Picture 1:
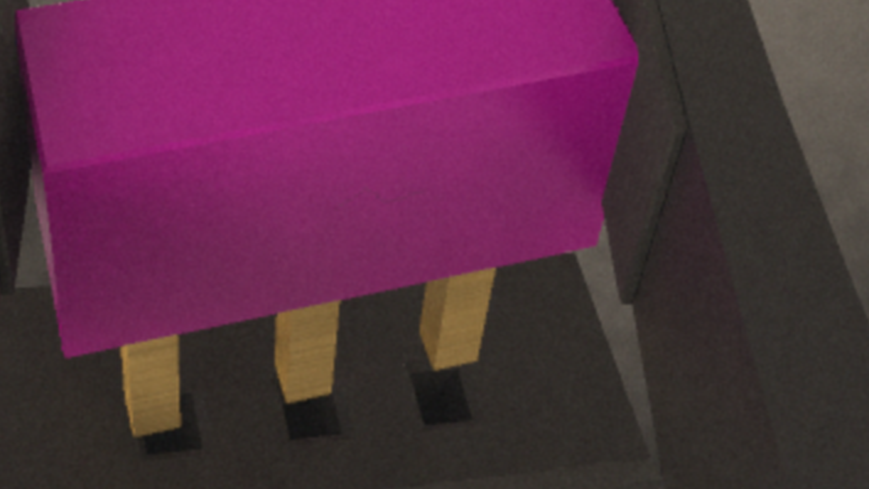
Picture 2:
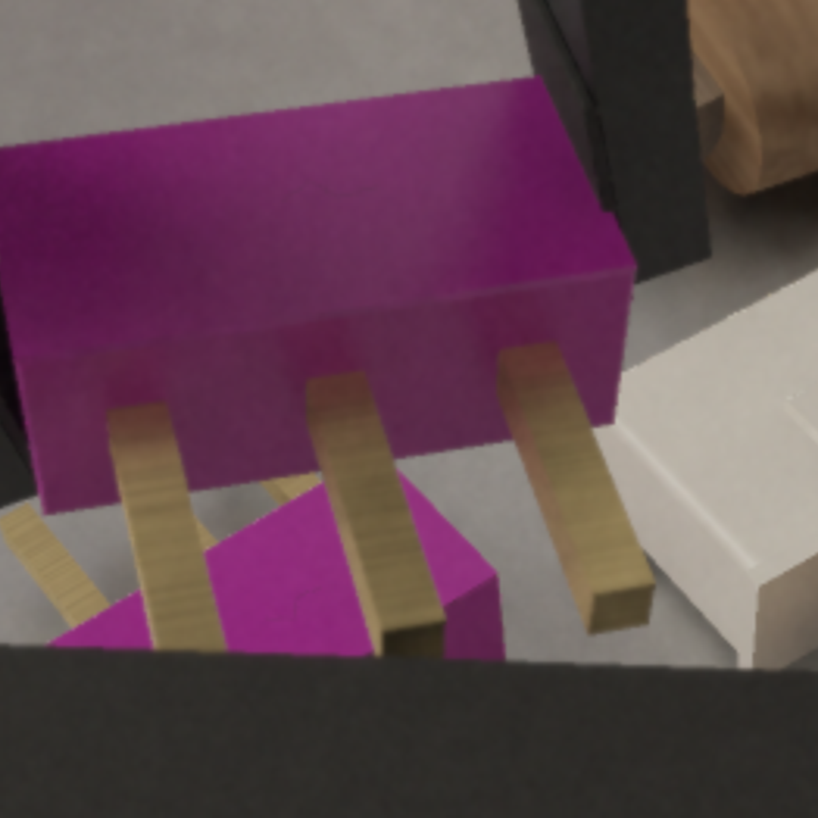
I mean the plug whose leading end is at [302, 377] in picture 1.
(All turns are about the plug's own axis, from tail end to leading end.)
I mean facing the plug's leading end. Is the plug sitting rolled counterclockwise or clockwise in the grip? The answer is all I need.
clockwise
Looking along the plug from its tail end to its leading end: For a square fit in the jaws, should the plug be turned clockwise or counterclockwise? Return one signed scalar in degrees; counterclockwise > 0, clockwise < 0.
-15
